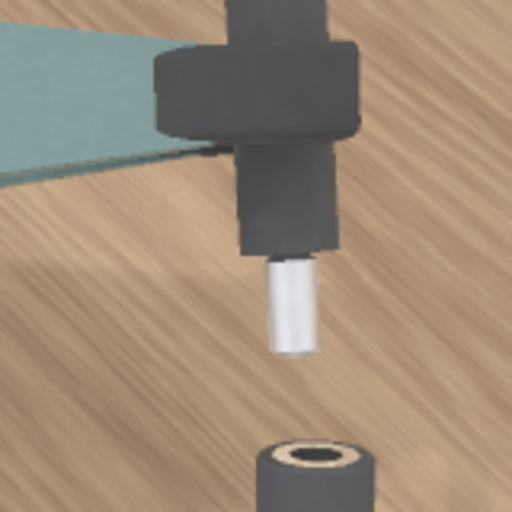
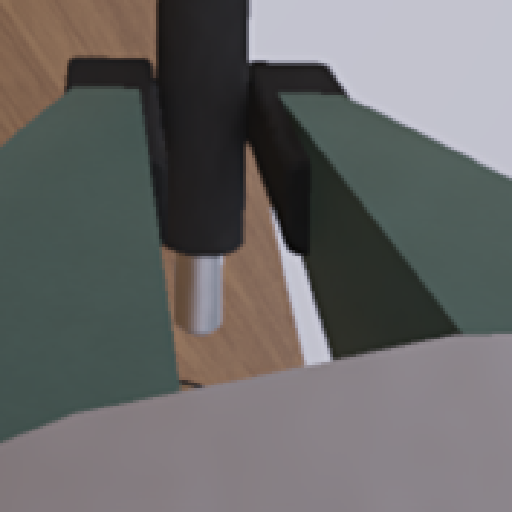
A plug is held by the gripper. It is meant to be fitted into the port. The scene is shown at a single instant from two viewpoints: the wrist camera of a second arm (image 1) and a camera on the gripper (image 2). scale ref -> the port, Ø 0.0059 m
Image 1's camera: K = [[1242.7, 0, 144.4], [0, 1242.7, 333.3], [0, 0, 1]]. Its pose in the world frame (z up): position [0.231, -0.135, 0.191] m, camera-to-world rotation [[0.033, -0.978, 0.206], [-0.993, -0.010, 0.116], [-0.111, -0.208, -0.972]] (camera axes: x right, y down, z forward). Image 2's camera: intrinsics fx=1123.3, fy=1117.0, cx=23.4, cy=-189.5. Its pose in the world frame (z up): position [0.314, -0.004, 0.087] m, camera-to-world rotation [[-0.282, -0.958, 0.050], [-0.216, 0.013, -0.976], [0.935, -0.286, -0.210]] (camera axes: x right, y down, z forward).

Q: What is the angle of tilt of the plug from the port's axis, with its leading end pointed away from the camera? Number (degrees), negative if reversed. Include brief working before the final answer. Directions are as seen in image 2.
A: Leading end at (196,326)
30 mm back along its center line: (201,77)
If it were straight, that would be at (224,75)
The difference has a component of 4.1 px toward the camera
At about 2.15 px/mm, that's 4.1 / 2.15 = 1.9 mm
Its back end leans asin(1.9 / 30) = 4° that way, so its leading end points away from the camera
Answer: 4
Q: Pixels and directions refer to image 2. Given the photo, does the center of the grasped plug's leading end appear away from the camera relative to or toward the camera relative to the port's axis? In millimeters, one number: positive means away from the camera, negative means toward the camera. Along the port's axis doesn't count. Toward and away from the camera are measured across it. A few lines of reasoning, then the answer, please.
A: Image 2: leading end at (196,326), port at (182,405)
Image 1: leading end at (295,356), port at (315,454)
Let g be the gap along the axis, d the offset away from image 2's camera, and s the offset to the right in image 2
s ≈ 0.7 mm
In image 2 it looks 8.5 mm out along the axis: 0.88 g + 0.48 d = 8.5
In image 1 it looks -2.3 mm across the axis (right is positive): 1.0 d + 0.04 s = -2.3
Solving: g = 10.9 mm, d = -2.3 mm
Answer: -2.3
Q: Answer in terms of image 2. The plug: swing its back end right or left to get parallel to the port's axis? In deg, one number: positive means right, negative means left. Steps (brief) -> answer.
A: Leading end at (196,326)
30 mm back along its center line: (201,77)
If it were straight, that would be at (224,75)
The difference has a component of 22.1 px left
At about 8.82 px/mm, that's 22.1 / 8.82 = 2.5 mm
Its back end leans asin(2.5 / 30) = 5° that way, so its leading end points right
Answer: 5
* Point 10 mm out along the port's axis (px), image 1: (317,363)
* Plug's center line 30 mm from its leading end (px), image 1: (279,68)
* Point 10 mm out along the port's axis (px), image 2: (191,323)
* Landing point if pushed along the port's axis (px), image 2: (187,417)
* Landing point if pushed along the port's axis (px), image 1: (294,456)
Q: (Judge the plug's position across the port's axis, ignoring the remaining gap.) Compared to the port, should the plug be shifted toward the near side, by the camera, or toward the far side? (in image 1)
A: Toward the far side, 0.8 mm.
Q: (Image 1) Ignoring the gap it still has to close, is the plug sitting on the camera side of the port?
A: Yes
